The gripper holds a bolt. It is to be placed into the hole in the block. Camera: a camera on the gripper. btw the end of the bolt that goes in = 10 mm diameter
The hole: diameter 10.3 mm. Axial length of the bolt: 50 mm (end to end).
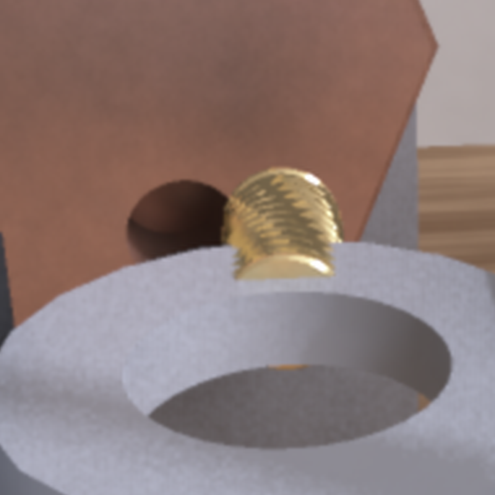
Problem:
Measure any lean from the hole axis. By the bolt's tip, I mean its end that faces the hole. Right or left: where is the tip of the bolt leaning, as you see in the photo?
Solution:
right
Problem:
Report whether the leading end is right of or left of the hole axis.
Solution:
Right
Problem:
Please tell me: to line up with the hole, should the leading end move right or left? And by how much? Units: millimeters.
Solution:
8.4 mm left
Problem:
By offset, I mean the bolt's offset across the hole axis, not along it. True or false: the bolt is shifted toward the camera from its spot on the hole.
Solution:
True
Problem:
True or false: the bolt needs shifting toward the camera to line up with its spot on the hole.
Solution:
False
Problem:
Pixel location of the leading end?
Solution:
[282, 220]
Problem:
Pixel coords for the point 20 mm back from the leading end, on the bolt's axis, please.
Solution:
[287, 330]
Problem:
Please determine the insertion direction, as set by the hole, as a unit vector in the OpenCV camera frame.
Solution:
[-0.24, -0.45, 0.86]
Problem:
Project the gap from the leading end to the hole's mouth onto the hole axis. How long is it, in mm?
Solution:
10.8 mm
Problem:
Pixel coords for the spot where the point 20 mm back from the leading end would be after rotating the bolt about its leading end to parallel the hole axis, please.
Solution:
[323, 325]
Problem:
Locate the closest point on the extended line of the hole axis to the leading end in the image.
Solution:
[196, 284]
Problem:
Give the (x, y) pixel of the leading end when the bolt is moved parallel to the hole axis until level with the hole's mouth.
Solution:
[264, 173]
